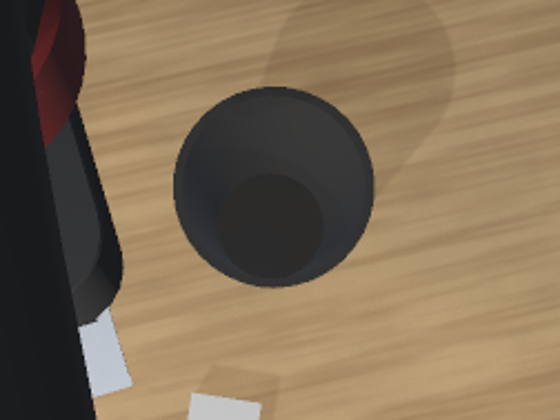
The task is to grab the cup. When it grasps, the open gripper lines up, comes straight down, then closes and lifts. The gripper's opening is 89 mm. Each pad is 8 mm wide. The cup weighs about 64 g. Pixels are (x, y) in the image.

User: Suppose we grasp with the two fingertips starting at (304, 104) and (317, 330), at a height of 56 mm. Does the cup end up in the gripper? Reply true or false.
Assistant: true
